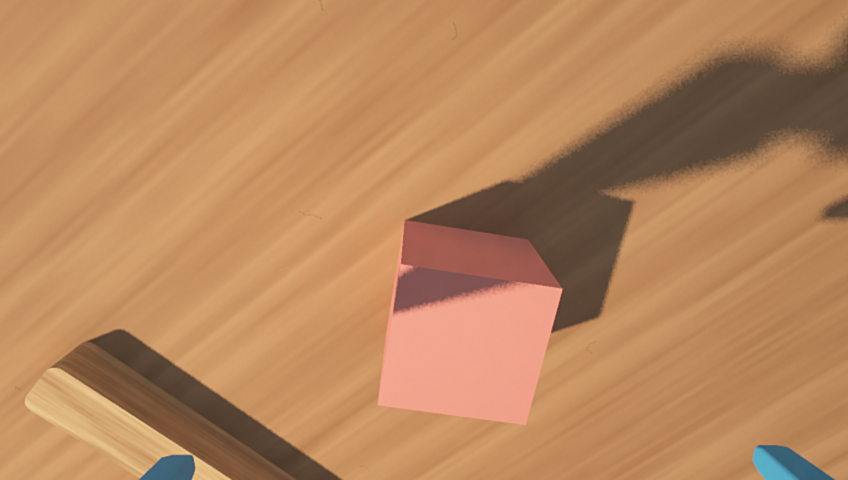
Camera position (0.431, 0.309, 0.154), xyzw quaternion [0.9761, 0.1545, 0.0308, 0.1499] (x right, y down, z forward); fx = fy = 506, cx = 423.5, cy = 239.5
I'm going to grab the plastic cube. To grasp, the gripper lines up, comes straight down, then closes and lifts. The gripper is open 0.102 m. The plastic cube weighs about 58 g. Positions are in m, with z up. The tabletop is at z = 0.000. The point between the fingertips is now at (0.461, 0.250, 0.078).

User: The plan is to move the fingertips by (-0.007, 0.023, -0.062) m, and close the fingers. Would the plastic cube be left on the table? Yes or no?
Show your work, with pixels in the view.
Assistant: Open fingertips: (277, 234) and (634, 230)
Their height above the table: 0.016 m
Way in: clear.
The fingers overlap it by 0.024 m from their tips.
They meet a corner or a slope.
That's too steep for friction to hold.
Answer: Yes

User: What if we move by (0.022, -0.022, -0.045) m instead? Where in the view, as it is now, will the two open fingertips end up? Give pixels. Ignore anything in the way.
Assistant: (325, 426) and (682, 421)

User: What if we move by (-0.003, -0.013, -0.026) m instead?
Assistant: (219, 422) and (648, 415)

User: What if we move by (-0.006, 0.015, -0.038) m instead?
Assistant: (248, 295) and (663, 290)
